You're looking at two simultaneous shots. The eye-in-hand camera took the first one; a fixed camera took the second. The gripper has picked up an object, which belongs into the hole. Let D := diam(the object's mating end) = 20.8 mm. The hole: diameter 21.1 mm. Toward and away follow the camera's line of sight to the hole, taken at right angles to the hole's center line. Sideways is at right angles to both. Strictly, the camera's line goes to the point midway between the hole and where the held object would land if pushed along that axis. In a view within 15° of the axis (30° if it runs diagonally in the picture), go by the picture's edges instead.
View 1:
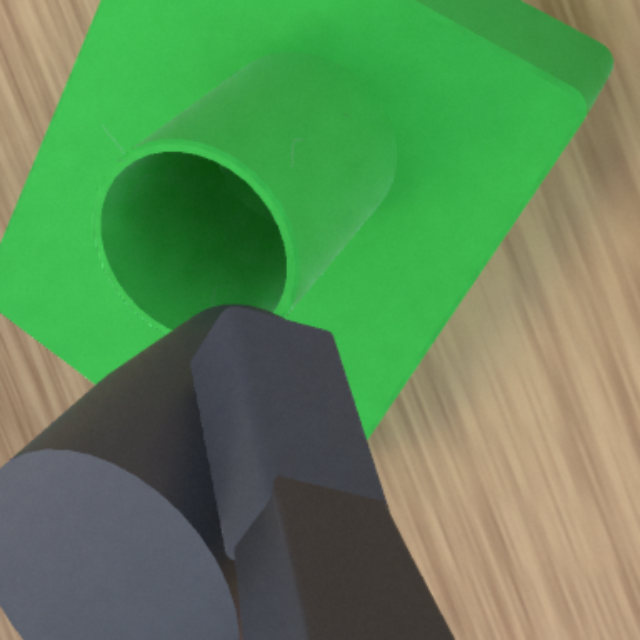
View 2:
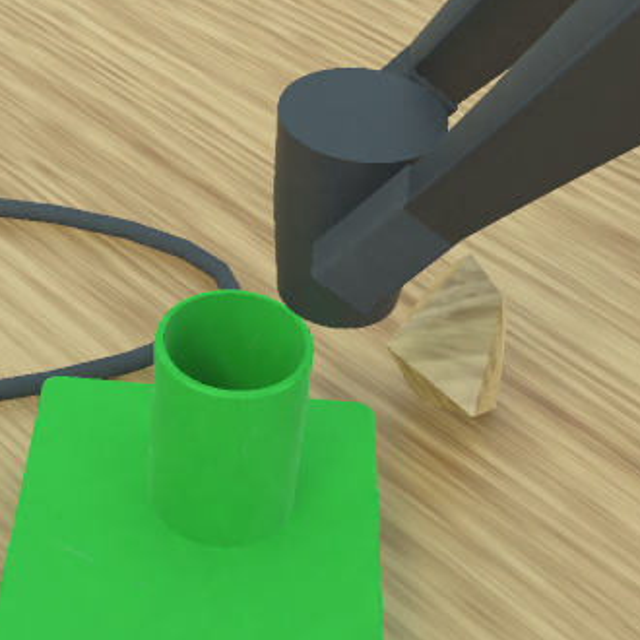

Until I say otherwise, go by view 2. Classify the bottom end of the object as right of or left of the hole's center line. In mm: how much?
right, 13.8 mm
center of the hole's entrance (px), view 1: (189, 247)
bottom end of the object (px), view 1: (254, 389)
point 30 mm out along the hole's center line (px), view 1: (39, 386)
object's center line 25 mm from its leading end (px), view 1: (129, 546)
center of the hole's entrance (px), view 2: (234, 340)
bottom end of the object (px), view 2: (337, 287)
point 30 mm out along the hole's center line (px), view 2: (249, 176)
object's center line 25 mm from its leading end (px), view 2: (358, 143)
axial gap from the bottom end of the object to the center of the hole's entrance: 12.3 mm
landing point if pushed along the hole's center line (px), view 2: (328, 351)
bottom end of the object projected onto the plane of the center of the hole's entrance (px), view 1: (302, 330)
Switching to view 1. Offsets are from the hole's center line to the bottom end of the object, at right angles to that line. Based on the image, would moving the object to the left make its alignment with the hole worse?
No
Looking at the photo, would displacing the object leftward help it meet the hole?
Yes
